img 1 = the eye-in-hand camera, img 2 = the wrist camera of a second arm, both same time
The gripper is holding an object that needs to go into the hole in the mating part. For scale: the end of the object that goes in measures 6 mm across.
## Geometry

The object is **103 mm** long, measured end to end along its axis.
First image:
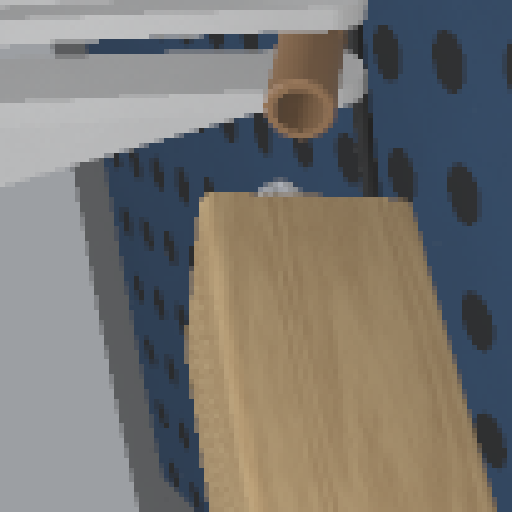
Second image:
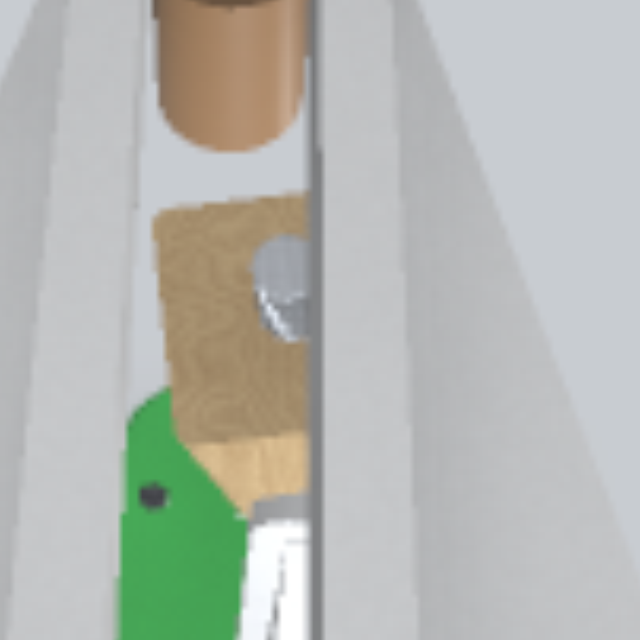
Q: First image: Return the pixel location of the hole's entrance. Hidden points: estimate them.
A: (300, 111)
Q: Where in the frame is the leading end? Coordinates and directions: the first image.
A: (279, 199)
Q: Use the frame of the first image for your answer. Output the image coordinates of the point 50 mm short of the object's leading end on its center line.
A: (338, 487)
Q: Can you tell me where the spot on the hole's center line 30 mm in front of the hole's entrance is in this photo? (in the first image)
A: (278, 241)
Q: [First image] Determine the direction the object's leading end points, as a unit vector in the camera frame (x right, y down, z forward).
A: [-0.19, -0.57, 0.80]
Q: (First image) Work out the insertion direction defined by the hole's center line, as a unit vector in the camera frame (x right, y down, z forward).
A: [0.01, -0.62, 0.79]
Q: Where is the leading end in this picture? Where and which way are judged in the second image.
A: (287, 266)
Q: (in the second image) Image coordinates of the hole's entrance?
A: (230, 94)
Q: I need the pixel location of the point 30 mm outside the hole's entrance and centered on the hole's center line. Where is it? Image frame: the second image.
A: (228, 276)
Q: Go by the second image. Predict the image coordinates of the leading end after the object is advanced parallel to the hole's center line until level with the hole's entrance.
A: (298, 96)
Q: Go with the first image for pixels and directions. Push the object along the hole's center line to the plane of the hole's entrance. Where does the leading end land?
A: (299, 82)
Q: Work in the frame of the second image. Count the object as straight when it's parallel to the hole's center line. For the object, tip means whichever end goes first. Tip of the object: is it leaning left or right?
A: Left.
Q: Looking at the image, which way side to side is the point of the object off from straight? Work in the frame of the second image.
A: Left
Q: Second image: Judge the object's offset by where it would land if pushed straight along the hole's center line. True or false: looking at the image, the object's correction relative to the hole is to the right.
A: False
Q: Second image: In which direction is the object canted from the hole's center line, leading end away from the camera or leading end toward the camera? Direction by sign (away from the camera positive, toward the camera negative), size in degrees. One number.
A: -11.9
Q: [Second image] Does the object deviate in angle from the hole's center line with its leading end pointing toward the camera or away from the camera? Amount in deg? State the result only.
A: Toward, 11.9°
